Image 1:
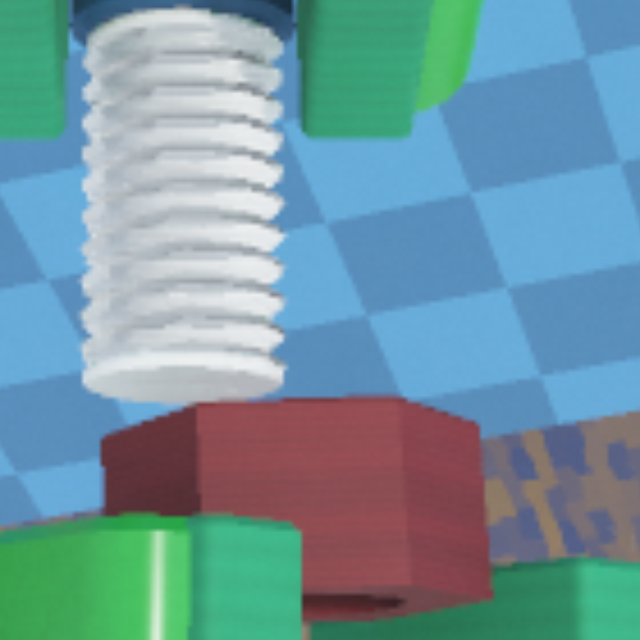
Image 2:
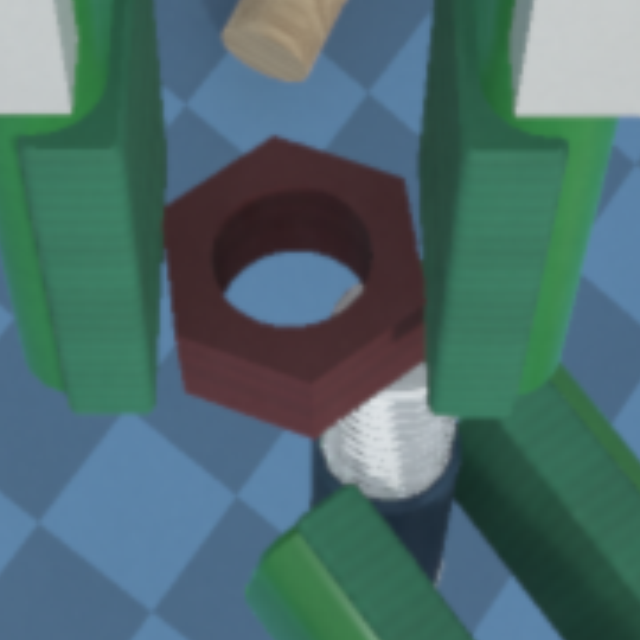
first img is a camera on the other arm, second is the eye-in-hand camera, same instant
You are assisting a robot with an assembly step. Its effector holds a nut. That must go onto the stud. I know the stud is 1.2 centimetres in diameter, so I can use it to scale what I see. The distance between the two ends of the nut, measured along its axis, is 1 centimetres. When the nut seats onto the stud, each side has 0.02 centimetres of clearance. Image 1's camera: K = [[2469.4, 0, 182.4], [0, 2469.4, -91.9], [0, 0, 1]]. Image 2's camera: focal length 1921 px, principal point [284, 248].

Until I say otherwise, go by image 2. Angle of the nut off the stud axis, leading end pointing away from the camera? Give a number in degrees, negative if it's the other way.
+1
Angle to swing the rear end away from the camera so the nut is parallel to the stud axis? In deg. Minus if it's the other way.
+1
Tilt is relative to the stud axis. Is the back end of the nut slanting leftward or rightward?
It slants leftward.
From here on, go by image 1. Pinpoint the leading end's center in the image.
[290, 427]
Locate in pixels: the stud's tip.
[182, 385]
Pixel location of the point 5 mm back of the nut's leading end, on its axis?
[294, 514]
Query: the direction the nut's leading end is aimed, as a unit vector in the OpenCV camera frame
[-0.04, -0.93, 0.37]
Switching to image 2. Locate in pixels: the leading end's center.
[295, 317]
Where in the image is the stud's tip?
[398, 331]
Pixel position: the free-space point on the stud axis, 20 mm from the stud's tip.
[412, 199]
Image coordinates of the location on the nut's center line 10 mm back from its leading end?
[291, 255]
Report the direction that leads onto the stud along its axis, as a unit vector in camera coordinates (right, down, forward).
[0.00, 0.52, 0.86]
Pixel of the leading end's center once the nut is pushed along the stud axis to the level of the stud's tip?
[295, 325]
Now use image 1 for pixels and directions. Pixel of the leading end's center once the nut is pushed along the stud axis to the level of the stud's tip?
[289, 404]
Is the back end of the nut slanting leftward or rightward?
It slants rightward.
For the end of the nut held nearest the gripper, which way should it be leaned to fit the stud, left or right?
left
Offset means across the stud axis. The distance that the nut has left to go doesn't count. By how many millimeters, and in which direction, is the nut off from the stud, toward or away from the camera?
5.6 mm away from the camera
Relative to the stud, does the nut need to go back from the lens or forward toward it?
Forward toward the lens, 5.6 mm.
